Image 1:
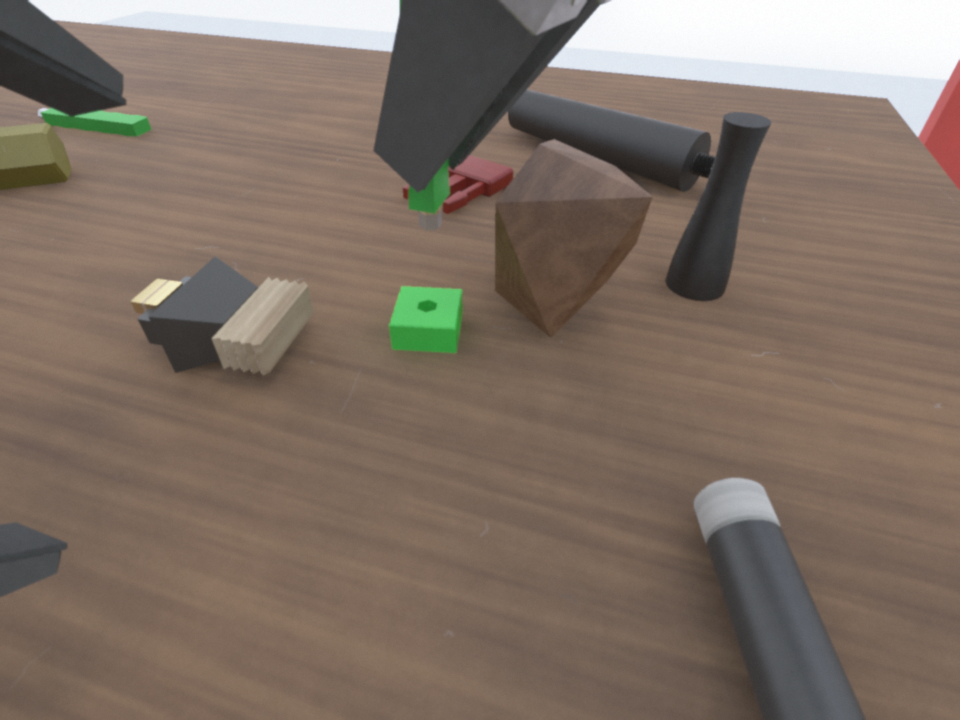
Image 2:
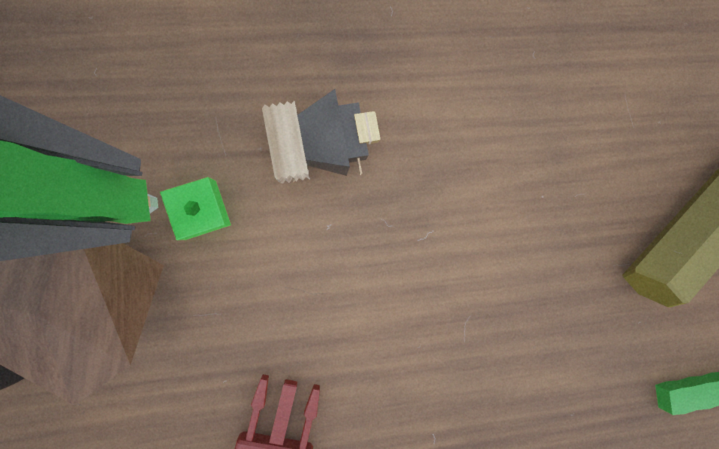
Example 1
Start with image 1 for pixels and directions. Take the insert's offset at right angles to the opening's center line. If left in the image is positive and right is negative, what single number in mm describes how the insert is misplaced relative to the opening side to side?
-2.2 mm

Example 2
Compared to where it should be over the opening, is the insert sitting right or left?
right

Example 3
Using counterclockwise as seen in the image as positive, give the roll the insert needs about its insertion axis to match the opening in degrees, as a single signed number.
12

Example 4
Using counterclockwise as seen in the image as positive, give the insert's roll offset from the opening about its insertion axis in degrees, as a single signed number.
-12
